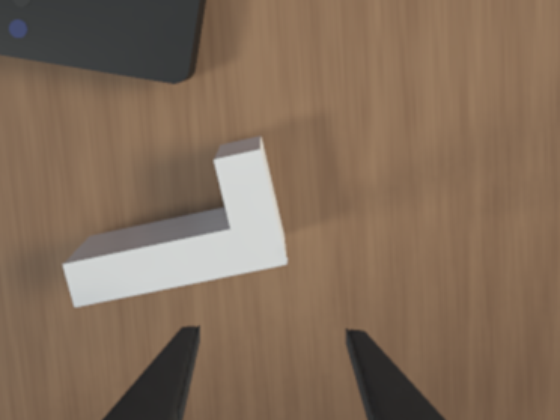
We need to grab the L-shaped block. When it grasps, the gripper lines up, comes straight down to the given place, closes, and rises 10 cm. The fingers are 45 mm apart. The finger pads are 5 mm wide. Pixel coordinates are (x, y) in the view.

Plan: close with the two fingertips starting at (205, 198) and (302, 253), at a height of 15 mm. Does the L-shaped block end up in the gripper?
Yes
